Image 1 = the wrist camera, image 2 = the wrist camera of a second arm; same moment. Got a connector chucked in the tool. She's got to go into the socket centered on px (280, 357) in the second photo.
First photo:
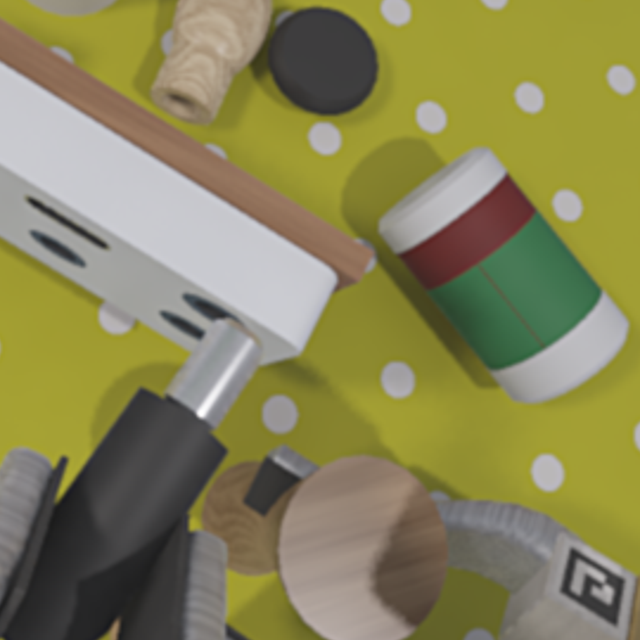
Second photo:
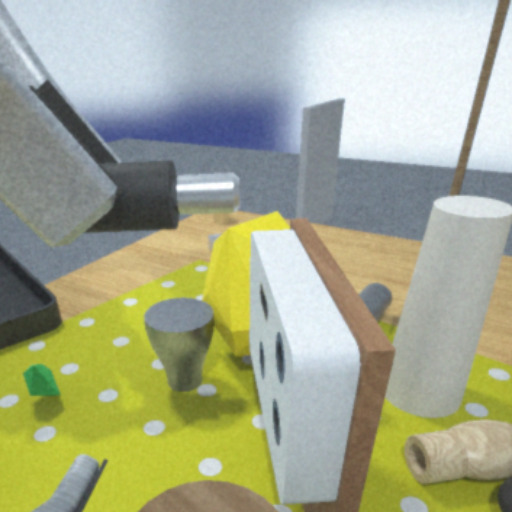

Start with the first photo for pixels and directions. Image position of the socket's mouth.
(214, 313)
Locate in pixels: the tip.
(244, 331)
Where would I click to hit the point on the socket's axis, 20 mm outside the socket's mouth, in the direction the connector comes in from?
(160, 411)
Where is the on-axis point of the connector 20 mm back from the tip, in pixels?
(156, 459)
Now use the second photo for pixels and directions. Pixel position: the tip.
(239, 192)
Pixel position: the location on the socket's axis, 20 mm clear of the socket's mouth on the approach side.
(204, 361)
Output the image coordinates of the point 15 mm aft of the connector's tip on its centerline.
(169, 195)
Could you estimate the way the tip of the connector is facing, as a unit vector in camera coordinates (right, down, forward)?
[1.00, -0.02, -0.08]
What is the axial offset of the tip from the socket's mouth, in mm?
10.4
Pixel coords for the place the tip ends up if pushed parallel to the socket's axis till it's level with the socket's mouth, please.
(288, 190)
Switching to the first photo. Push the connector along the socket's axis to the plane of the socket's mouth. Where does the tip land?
(279, 266)
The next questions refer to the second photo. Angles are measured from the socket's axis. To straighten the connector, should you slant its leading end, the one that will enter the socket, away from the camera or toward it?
away
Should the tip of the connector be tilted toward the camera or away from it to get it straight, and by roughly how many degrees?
Away from the camera, 6°
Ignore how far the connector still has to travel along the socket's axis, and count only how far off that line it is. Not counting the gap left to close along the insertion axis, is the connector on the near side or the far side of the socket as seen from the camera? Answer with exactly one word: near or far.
near
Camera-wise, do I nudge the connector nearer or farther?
farther
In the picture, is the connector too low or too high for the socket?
It's too high in the picture.
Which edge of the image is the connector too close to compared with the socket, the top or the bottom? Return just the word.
top
